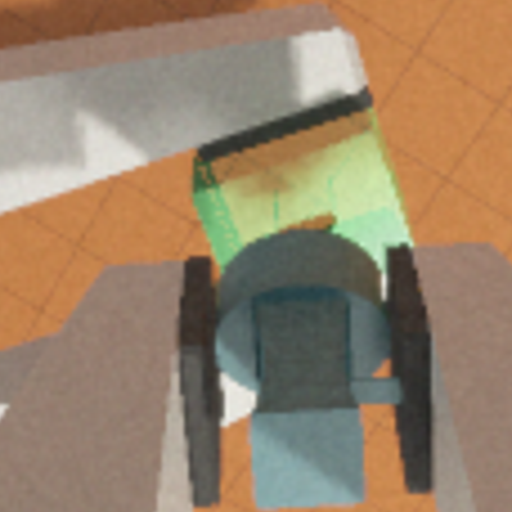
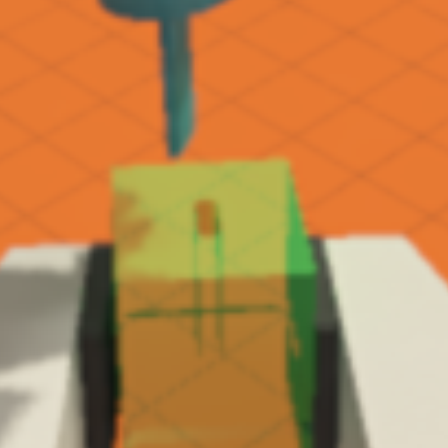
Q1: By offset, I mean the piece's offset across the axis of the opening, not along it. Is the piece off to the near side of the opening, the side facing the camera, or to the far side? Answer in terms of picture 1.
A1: near
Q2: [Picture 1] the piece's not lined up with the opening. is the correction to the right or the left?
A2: to the right
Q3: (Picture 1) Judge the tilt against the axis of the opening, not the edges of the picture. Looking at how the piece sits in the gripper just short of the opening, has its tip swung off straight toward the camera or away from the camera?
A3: Its tip has swung 2° away from the camera.
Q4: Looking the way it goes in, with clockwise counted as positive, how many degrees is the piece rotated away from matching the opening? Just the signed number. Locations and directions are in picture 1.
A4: +16
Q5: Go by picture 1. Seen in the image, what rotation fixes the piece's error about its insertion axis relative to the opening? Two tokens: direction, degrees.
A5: anticlockwise 16
